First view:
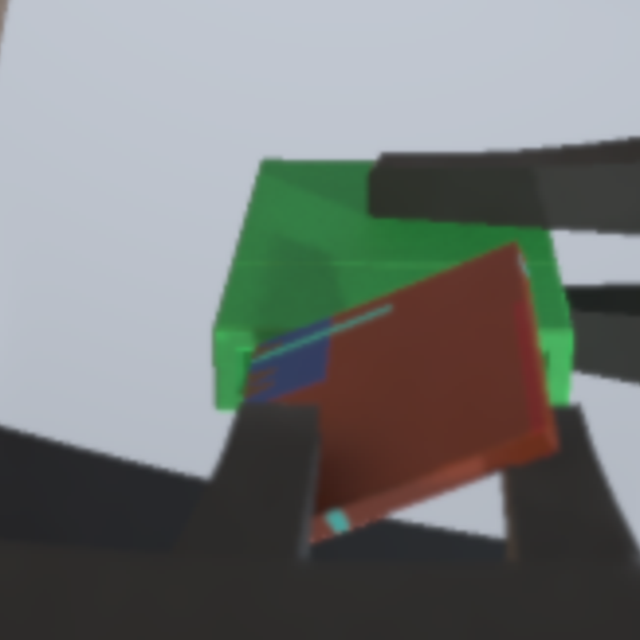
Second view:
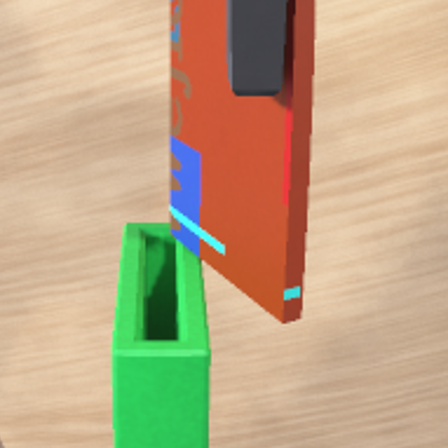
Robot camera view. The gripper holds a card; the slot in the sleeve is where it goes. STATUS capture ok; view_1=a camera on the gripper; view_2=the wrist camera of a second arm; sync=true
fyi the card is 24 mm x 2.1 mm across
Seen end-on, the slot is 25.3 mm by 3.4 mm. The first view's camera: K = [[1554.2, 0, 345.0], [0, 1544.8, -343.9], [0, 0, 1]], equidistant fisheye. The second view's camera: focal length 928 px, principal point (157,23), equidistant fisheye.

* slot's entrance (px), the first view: (391,375)
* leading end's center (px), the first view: (388,304)
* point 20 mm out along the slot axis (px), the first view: (387,496)
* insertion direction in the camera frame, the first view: [0.04, -0.02, 1.00]
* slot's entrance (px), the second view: (160,277)
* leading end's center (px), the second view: (229,274)
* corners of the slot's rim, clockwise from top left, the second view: (145,230), (175,230), (180,337), (141,337)
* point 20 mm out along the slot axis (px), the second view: (160,89)
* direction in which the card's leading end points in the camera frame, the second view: [0.00, 0.98, 0.18]
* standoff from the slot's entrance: 0.0 cm
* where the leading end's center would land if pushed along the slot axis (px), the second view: (229,275)
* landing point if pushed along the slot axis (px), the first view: (388,303)

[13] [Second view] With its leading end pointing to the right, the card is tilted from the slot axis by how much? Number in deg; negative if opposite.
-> 0

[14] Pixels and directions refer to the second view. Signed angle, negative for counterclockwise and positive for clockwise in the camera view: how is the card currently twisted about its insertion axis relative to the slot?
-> -25°

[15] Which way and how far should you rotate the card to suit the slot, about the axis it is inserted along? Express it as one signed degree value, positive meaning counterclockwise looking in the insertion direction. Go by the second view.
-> -25°

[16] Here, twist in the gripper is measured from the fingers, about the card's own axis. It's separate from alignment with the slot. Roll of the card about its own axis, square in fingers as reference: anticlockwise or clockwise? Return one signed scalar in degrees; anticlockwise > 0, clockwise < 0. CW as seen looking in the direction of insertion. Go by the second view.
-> 25

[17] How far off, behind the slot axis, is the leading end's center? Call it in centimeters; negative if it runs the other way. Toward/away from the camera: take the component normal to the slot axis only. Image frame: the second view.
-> 0.1

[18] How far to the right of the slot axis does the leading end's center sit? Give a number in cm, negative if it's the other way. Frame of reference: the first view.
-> 0.0
